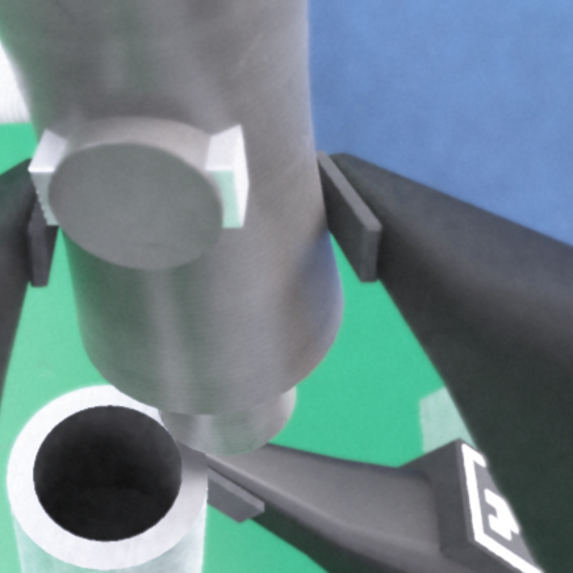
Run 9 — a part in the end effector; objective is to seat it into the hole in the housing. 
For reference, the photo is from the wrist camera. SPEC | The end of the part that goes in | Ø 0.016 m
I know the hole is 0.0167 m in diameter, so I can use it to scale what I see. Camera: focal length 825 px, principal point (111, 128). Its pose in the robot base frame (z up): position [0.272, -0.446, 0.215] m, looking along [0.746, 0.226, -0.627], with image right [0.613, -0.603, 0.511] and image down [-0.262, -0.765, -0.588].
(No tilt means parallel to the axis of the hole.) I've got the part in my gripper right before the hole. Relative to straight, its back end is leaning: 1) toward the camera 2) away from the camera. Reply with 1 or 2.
1

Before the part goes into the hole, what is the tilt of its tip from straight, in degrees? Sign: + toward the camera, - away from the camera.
-3°

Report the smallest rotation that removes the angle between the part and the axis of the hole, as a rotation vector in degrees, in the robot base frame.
[6, 7, -3]

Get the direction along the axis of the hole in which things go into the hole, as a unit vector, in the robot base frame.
[0.23, -0.51, -0.83]

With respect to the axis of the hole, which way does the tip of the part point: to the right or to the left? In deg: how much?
right, 10°

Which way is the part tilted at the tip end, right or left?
Right

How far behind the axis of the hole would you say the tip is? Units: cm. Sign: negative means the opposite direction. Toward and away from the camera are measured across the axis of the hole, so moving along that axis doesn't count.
0.77

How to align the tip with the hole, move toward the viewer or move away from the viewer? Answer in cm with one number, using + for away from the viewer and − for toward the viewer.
-0.77

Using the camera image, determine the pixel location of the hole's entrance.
(107, 468)

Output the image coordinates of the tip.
(225, 394)

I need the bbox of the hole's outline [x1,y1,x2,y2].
[33, 405, 182, 541]

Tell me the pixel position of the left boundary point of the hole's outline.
(33, 464)

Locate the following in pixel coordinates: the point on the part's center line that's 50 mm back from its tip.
(154, 24)

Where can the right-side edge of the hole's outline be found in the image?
(182, 472)

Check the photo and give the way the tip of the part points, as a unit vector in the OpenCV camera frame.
[0.19, 0.78, 0.60]

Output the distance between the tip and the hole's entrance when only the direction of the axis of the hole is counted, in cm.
0.38 cm

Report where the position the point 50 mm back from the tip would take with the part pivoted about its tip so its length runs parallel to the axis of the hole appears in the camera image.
(257, 1)

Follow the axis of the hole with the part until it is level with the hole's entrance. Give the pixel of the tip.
(223, 415)

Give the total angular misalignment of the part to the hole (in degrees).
10°
